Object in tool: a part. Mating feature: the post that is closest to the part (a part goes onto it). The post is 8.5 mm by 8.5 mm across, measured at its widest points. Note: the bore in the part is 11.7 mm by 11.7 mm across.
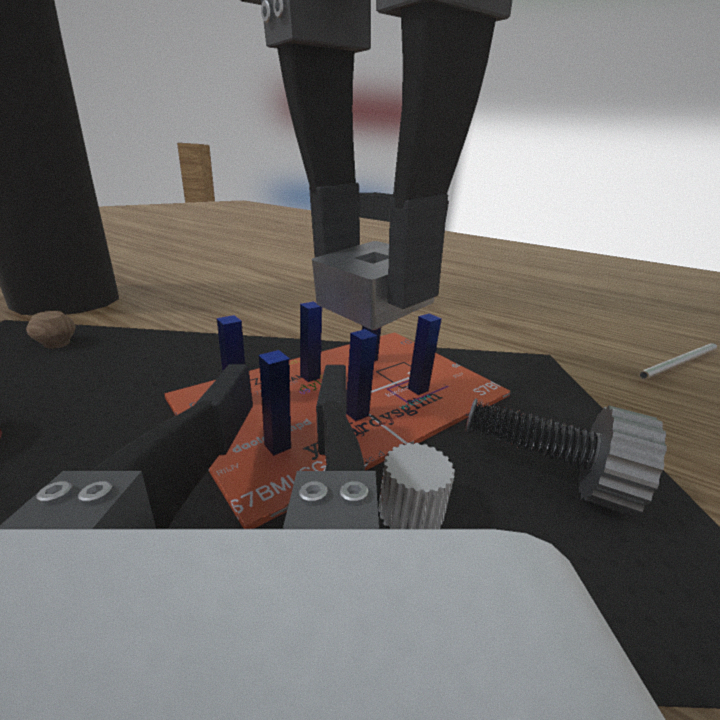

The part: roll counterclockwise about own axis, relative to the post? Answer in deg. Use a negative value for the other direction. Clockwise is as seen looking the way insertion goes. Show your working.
Across its lower end, its midline runs from [341, 316] to [403, 291]
Matched to the post, that would run from [340, 315] to [405, 291]
So it's rolled about 4° counterclockwise
Final answer: 4
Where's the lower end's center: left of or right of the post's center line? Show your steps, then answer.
Lower end at [374, 303], post at [363, 334]
Gap along the axis ≈ 13.6 mm
Pushed straight on, it lands at [372, 332]
Its miss has a component of 8.3 px right
Scale that way ≈ 2.24 px/mm
Offset = 8.3 / 2.24 = 3.7 mm
Final answer: Right
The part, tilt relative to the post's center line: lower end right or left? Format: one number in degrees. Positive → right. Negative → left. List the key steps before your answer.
Lower end at [374, 303]
10 mm back along its center line: [374, 281]
If it were straight, that would be at [376, 280]
The difference has a component of 2.5 px left
At about 2.38 px/mm, that's 2.5 / 2.38 = 1.1 mm
Its rear end leans asin(1.1 / 10) = 6° that way, so its lower end points right
Final answer: 6
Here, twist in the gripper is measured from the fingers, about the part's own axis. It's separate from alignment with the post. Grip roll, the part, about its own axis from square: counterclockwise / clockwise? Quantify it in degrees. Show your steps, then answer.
Across its lower end, its midline runs from [341, 316] to [403, 291]
Square in the fingers, that would run from [341, 316] to [404, 291]
So it's rolled about 1° counterclockwise
Final answer: 1 degree counterclockwise
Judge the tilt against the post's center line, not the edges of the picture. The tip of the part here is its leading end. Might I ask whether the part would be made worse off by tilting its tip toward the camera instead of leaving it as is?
No
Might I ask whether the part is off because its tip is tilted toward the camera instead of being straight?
No
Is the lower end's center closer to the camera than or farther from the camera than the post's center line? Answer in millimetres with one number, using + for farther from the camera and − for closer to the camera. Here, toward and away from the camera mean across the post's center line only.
3.1
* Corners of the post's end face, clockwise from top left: [350, 332], [365, 329], [377, 335], [362, 339]
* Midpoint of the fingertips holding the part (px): [372, 284]
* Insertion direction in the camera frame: [-0.07, 0.88, 0.47]
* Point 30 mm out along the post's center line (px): [369, 266]
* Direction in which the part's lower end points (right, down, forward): [0.04, 0.84, 0.54]
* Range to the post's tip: 16.9 cm
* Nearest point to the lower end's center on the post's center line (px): [365, 304]
